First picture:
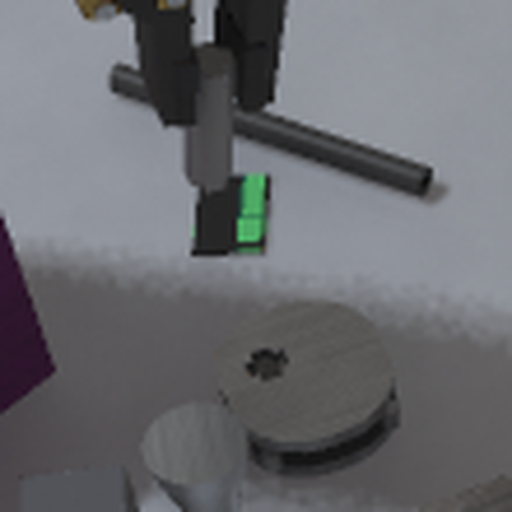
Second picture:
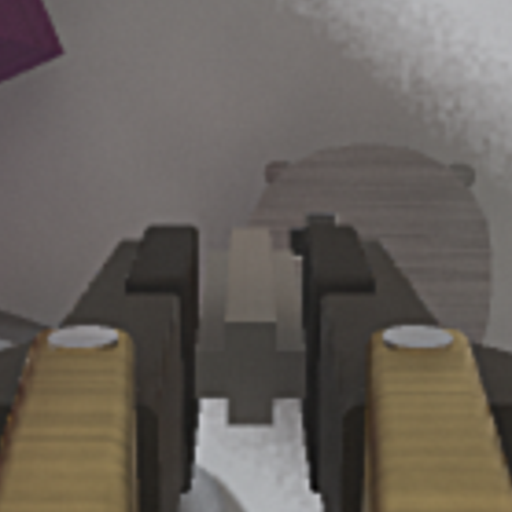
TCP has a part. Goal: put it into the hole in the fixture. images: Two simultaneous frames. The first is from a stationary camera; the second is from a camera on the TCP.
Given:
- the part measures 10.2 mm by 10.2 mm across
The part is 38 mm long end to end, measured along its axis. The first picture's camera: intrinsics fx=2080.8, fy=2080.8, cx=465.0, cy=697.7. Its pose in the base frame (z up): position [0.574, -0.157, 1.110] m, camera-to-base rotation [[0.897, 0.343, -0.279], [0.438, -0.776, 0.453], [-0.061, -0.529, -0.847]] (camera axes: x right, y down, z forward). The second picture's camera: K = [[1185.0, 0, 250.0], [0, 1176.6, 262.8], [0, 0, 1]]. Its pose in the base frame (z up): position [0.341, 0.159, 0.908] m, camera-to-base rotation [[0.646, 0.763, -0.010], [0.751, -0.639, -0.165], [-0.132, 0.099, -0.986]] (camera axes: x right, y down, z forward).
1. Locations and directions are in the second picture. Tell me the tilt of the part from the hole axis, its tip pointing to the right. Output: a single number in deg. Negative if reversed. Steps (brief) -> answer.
Tip at [250, 269]
30 mm back along its center line: [250, 347]
If it were straight, that would be at [210, 300]
The difference has a component of 39.2 px to the right
At about 10.01 px/mm, that's 39.2 / 10.01 = 3.9 mm
Its back end leans asin(3.9 / 30) = 7° that way, so its tip points to the left
Final answer: -7
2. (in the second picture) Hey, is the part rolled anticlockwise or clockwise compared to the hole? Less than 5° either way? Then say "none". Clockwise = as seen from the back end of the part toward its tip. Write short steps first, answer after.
Across its tip, its midline runs from [209, 269] to [291, 269]
Matched to the hole, that would run from [209, 269] to [291, 269]
So it's rolled about 0°
Final answer: none
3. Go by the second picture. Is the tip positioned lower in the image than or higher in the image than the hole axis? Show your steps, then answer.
Tip at [250, 269], hole at [320, 244]
Gap along the axis ≈ 66.4 mm
Pushed straight in, it lands at [299, 230]
Its miss has a component of 12.8 px toward the top of the picture
Scale that way ≈ 5.54 px/mm
Offset = 12.8 / 5.54 = 2.3 mm
Final answer: Higher
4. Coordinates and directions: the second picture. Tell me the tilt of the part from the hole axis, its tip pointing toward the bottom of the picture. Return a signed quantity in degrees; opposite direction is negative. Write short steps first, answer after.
Tip at [250, 269]
30 mm back along its center line: [250, 347]
If it were straight, that would be at [210, 300]
The difference has a component of 46.9 px toward the bottom of the picture
At about 9.94 px/mm, that's 46.9 / 9.94 = 4.7 mm
Its back end leans asin(4.7 / 30) = 9° that way, so its tip points toward the top of the picture
Final answer: -9
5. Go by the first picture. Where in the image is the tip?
[208, 174]
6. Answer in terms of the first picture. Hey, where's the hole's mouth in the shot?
[266, 363]
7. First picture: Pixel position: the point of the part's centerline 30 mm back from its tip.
[209, 84]
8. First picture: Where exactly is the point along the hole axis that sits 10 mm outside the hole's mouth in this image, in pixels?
[260, 337]
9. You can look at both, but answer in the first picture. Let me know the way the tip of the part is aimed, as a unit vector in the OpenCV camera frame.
[-0.12, 0.44, 0.89]
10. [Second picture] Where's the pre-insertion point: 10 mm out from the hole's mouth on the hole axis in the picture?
[315, 248]
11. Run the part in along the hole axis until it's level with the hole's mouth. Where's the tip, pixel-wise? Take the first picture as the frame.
[250, 361]
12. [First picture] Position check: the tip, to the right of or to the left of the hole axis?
Left
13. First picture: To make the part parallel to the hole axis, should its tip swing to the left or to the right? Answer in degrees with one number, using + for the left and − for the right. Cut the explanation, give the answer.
-9
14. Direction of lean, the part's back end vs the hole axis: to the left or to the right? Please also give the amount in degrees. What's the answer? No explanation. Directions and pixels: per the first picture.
Right, 9°
